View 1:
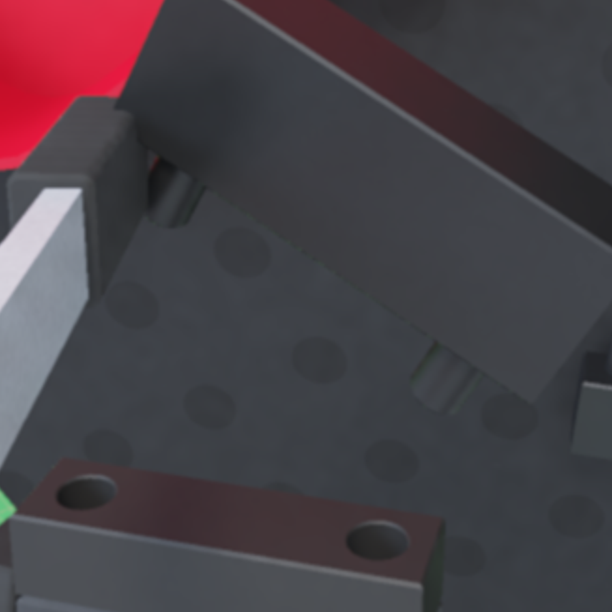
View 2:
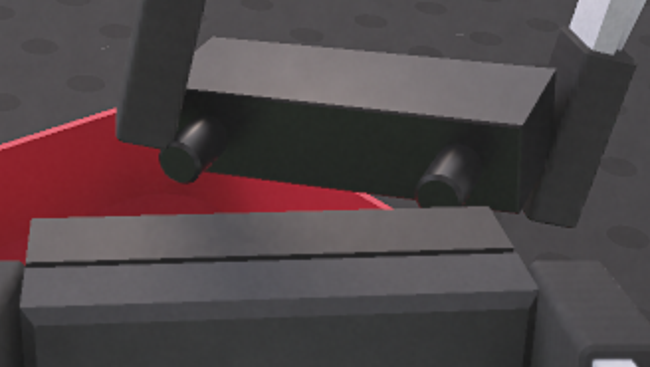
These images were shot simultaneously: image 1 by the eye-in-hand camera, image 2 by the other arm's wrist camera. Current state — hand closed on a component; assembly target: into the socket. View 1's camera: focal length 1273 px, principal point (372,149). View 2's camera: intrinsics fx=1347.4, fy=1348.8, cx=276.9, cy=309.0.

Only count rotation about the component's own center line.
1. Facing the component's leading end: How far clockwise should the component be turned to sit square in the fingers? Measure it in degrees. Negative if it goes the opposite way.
20
